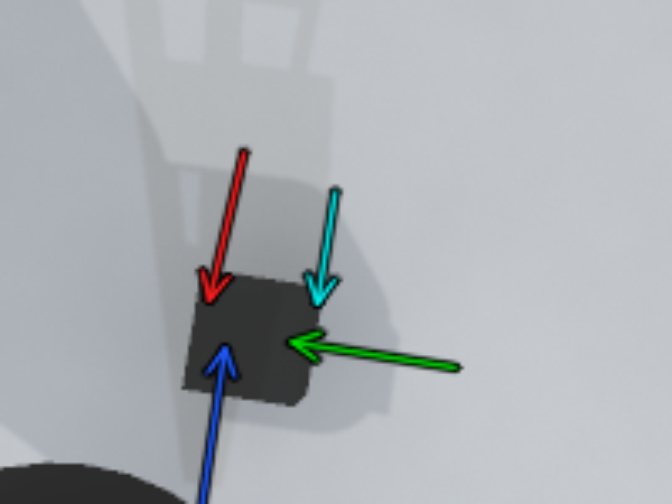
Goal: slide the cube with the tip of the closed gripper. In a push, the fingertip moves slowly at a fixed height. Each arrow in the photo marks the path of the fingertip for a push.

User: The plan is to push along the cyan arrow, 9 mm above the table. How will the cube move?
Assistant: It slides, and turns clockwise by about 15° (seen from above).
